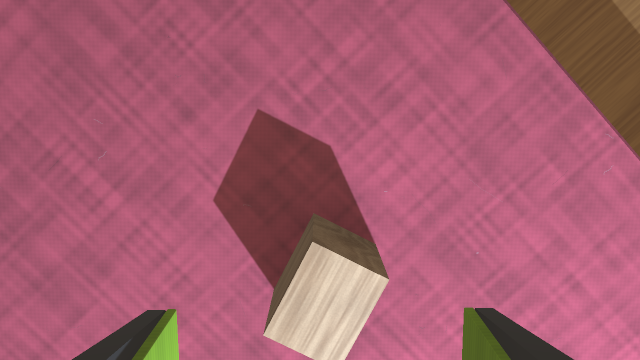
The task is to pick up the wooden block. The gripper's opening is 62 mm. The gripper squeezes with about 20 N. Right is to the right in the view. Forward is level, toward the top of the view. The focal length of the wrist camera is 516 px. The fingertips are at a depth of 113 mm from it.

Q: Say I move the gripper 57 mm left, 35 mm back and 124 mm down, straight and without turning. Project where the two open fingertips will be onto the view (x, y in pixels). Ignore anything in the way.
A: (131, 289) and (264, 288)

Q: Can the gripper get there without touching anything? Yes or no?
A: No

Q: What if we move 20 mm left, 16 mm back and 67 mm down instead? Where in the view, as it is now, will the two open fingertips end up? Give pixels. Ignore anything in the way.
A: (175, 296) and (350, 295)
